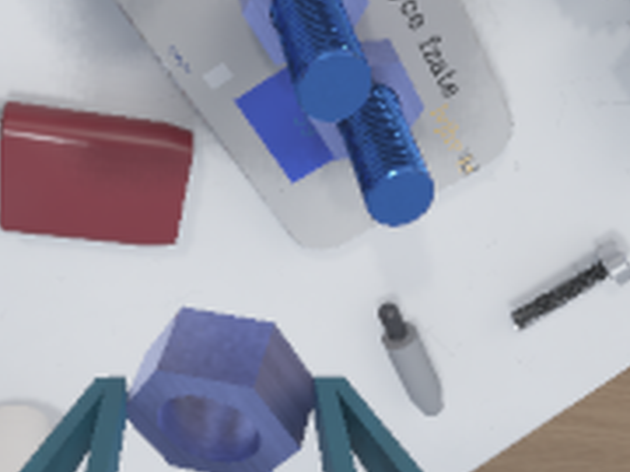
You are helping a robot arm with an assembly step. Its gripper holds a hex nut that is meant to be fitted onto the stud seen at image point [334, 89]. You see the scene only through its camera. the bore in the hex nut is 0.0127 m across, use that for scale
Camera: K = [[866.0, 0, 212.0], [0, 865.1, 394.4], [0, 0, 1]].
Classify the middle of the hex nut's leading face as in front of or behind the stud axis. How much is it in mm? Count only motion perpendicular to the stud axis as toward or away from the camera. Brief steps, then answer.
Leading end at (231, 365), stud at (334, 89)
Gap along the axis ≈ 45.6 mm
Pushed straight on, it lands at (205, 165)
Its miss has a component of 39.8 px away from the viewer
Scale that way ≈ 5.73 px/mm
Offset = 39.8 / 5.73 = 6.9 mm
Final answer: Behind, 6.9 mm

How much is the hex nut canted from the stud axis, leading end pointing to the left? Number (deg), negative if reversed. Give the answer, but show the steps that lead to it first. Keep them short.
Leading end at (231, 365)
10 mm back along its center line: (208, 429)
If it were straight, that would be at (238, 426)
The difference has a component of 30.4 px to the left
At about 8.48 px/mm, that's 30.4 / 8.48 = 3.6 mm
Its rear end leans asin(3.6 / 10) = 21° that way, so its leading end points to the right
Final answer: -21
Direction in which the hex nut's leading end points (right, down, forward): [0.27, -0.76, 0.58]
